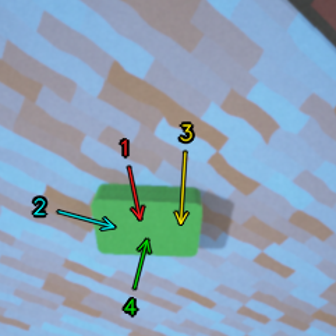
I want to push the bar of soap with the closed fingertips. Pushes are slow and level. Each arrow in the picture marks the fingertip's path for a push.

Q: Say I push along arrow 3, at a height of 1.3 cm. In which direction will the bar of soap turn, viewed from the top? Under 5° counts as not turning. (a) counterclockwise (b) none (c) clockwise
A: c
